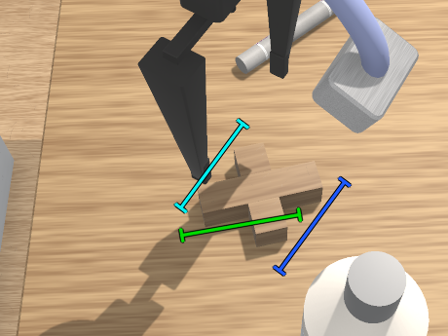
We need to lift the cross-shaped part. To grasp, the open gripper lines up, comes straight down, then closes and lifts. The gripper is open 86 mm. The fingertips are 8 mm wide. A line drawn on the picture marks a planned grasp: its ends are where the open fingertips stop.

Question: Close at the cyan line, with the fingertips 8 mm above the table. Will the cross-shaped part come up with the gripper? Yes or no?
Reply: No
